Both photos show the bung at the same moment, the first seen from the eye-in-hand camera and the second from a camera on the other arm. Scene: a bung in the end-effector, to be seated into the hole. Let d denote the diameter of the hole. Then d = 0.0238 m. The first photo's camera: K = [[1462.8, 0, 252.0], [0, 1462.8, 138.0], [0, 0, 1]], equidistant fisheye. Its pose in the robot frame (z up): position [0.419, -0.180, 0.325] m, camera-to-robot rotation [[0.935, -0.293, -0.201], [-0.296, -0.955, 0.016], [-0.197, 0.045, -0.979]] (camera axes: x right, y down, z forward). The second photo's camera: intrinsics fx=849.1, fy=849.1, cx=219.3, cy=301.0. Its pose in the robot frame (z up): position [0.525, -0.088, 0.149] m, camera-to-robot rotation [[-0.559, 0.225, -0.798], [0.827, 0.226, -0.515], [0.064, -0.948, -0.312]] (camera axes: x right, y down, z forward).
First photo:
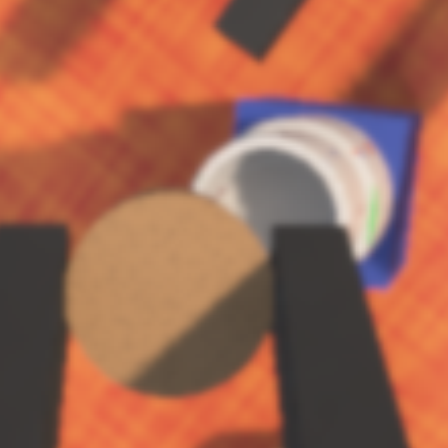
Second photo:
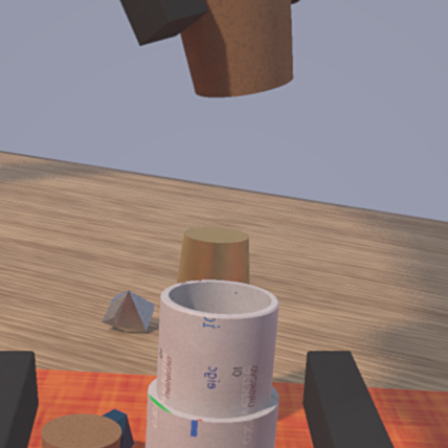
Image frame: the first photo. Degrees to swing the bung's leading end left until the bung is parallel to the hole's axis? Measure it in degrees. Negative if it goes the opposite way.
-15

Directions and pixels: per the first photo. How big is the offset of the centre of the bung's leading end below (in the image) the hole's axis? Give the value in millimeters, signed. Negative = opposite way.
1.8

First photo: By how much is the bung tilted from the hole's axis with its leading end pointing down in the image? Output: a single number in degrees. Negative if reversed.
-2

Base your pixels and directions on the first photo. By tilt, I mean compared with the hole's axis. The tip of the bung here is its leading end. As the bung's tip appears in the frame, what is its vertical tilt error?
Tip tilted up
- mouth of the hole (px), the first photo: (266, 218)
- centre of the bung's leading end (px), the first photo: (170, 266)
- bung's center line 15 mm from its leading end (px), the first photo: (170, 285)
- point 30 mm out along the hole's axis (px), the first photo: (228, 239)
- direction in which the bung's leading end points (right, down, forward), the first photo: [-0.06, -0.07, 1.00]
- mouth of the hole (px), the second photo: (220, 297)
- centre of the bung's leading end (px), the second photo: (243, 84)
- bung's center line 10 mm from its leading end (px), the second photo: (237, 37)
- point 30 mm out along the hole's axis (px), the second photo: (228, 167)
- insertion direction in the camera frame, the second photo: [-0.06, 0.95, 0.31]
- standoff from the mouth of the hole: 47.5 mm
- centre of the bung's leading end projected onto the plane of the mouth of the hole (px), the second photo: (229, 292)
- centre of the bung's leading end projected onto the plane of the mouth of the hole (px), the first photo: (242, 229)

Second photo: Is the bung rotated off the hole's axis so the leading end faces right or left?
right

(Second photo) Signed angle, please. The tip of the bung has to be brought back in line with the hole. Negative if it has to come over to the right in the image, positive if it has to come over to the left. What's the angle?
12°

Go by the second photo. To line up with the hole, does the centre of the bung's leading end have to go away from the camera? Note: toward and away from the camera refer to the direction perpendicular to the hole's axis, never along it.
no

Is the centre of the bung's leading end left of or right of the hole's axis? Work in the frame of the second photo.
right
